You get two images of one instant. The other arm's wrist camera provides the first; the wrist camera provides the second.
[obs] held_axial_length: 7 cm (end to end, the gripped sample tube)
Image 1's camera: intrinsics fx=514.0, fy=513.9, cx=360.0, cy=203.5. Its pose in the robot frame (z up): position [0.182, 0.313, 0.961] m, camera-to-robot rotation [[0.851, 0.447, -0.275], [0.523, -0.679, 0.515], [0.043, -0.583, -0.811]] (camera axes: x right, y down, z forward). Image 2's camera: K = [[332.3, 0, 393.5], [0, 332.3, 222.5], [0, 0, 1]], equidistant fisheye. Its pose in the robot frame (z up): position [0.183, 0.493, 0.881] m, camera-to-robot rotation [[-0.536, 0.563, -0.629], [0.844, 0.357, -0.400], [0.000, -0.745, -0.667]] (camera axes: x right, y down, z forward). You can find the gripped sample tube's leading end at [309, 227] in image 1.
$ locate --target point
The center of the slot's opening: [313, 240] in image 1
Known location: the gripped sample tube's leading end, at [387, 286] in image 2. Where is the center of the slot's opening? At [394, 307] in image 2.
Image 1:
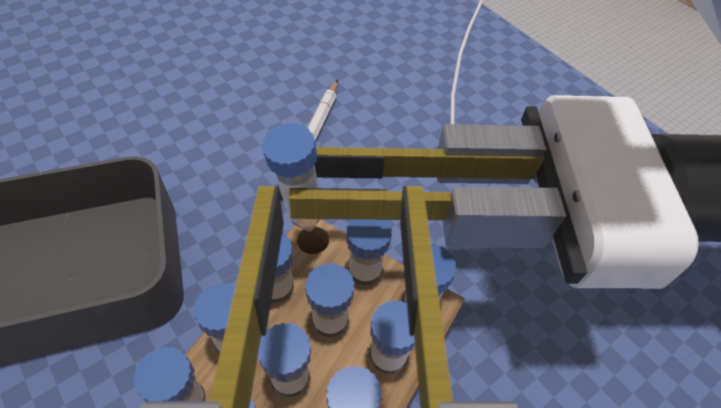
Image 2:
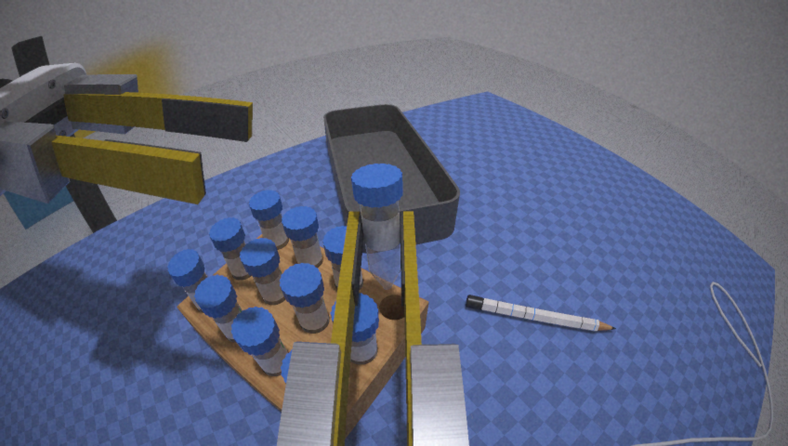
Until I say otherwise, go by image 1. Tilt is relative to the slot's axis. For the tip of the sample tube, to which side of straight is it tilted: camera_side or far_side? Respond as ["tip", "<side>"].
["tip", "far_side"]
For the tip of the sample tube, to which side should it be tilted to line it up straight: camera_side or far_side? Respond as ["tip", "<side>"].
["tip", "camera_side"]
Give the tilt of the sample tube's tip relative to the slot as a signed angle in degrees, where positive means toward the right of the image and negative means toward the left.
+5.1°
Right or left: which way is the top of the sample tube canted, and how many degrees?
Left, 5.1 degrees
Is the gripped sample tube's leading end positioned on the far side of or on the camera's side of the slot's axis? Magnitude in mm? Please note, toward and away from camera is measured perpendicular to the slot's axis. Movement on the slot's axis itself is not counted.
3.9 mm to the camera's side
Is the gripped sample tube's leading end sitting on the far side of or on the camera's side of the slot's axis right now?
Camera's side
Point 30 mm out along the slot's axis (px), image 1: [311, 209]
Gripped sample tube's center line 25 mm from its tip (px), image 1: [303, 202]
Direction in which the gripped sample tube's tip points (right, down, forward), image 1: [0.04, 0.54, 0.84]
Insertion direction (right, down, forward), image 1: [-0.04, 0.58, 0.81]
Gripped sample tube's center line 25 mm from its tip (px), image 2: [384, 253]
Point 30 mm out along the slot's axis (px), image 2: [394, 275]
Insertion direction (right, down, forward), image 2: [0.00, 0.75, 0.67]
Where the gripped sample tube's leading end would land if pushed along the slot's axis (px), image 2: [387, 305]
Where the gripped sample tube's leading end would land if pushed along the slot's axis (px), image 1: [310, 246]
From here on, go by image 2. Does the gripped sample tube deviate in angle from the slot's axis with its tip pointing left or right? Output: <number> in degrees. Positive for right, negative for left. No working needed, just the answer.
3.0
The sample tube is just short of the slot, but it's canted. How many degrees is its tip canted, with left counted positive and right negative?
-3.0°
